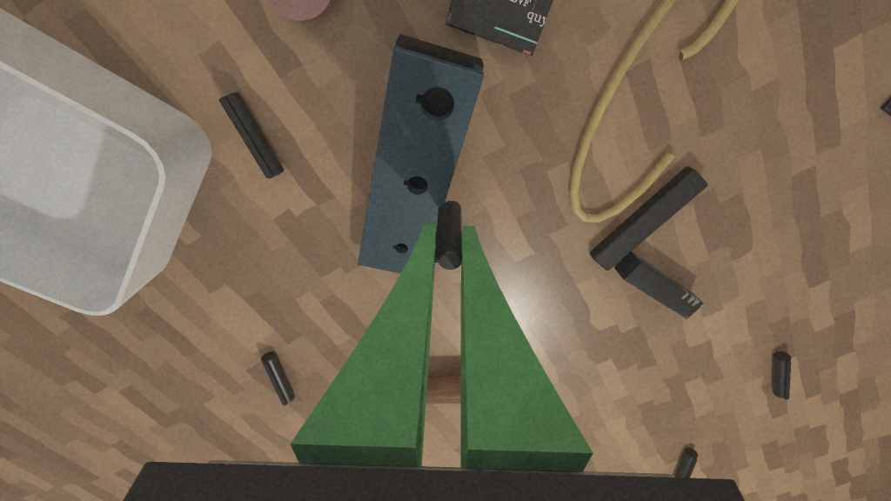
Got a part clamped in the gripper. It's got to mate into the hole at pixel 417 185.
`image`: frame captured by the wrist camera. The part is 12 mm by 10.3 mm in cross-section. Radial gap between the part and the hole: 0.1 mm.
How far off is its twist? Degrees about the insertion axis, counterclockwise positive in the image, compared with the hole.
+13.6
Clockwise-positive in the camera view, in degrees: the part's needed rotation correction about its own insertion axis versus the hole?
13.6°
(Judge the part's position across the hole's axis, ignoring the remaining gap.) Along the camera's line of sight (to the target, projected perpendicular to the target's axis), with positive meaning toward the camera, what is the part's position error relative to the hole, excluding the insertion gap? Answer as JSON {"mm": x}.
{"mm": -10.9}
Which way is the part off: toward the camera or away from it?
Away from the camera, 10.9 mm.
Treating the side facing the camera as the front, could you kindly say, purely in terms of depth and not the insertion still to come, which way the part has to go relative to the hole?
Toward the front
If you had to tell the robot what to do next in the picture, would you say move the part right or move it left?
I'd say move it left.
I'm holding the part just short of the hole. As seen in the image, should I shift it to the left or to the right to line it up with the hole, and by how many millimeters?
To the left, 18.4 mm
